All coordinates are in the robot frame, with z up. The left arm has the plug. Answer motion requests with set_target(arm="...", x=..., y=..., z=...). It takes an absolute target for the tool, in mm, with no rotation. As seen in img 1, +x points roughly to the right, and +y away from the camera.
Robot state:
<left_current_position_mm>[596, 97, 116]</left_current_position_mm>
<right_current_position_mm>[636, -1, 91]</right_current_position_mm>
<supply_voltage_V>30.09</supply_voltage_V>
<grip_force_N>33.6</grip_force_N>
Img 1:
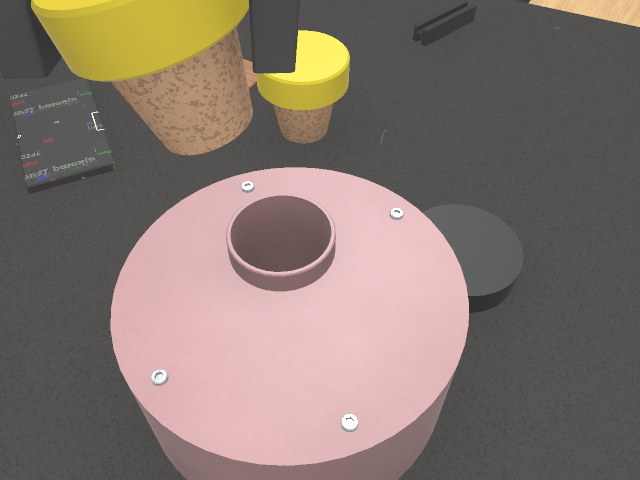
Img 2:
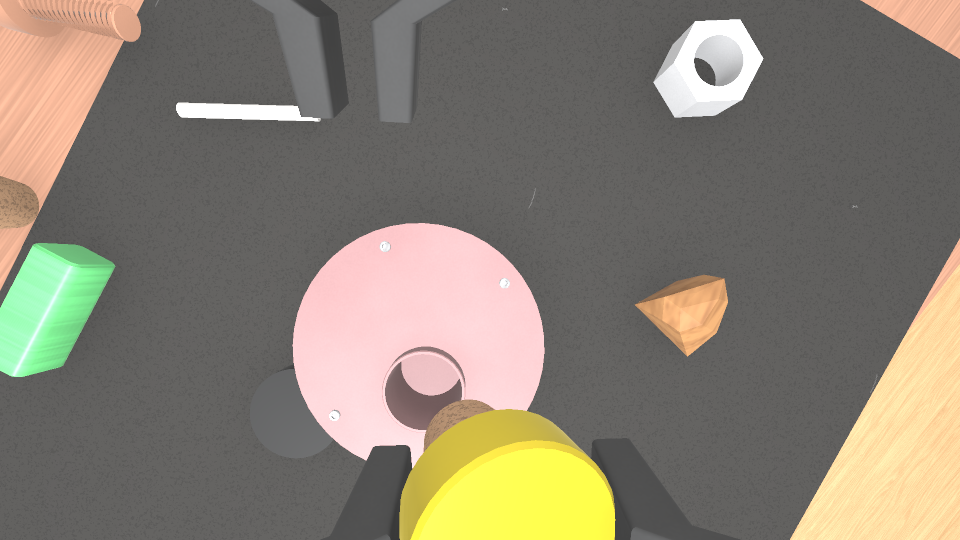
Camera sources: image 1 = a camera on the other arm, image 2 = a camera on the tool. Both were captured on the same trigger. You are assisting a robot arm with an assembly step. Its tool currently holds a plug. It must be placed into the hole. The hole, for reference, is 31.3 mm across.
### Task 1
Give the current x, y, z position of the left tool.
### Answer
[596, 97, 116]
